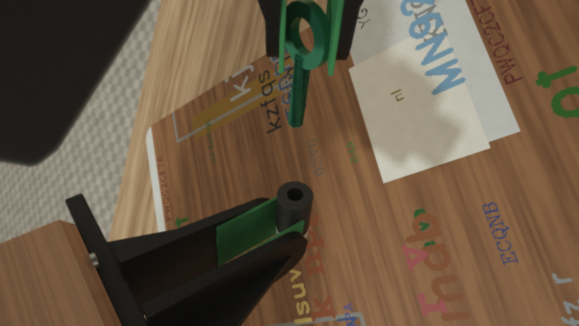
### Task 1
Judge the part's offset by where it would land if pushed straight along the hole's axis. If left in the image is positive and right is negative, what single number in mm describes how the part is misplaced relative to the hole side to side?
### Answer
+1.7 mm

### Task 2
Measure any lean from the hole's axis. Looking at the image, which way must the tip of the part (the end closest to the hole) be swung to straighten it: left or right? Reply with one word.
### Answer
right

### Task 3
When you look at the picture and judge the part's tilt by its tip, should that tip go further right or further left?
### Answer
The tip should go further right.

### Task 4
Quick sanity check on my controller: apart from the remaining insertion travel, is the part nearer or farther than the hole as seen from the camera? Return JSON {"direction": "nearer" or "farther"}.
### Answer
{"direction": "farther"}

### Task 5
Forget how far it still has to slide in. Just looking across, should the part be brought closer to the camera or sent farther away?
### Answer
closer

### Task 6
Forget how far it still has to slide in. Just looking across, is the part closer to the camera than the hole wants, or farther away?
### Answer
farther away
